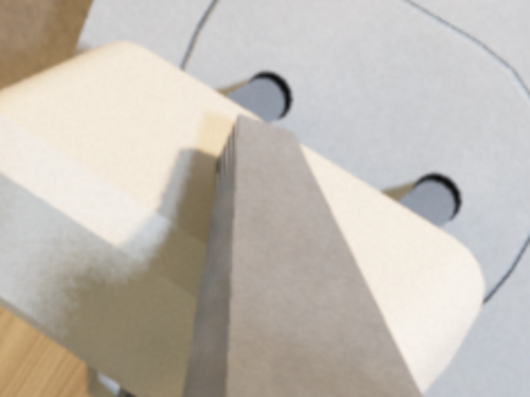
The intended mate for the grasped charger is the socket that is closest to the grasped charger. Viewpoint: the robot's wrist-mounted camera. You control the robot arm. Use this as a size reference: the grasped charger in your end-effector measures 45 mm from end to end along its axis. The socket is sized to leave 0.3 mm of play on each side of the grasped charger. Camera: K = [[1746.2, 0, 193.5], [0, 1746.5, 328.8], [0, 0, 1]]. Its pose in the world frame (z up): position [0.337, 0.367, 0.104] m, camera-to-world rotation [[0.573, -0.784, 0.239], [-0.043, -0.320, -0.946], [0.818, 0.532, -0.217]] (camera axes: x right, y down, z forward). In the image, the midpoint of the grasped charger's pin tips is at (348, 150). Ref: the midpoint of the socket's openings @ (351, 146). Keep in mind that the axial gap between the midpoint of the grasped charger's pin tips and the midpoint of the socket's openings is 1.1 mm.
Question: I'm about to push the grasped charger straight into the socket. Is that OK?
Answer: Yes. It's lined up and straight, so slide it straight in.
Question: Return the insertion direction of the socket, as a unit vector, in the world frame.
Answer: [0.73, -0.68, 0.00]
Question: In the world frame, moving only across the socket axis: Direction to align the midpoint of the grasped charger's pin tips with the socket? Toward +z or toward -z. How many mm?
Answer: -z, 0.1 mm
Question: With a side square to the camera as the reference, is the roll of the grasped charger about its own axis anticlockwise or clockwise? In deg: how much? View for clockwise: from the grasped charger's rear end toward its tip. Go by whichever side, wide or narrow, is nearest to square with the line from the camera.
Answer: Anticlockwise, 26°
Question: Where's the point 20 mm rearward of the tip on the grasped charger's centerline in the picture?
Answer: (259, 213)
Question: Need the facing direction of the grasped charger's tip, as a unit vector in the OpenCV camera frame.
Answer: [0.45, -0.35, 0.82]
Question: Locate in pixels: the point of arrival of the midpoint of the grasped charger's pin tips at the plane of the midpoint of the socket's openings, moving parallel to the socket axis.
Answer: (352, 147)
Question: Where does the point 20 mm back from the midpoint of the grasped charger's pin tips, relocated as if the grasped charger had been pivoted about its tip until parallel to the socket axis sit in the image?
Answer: (260, 214)
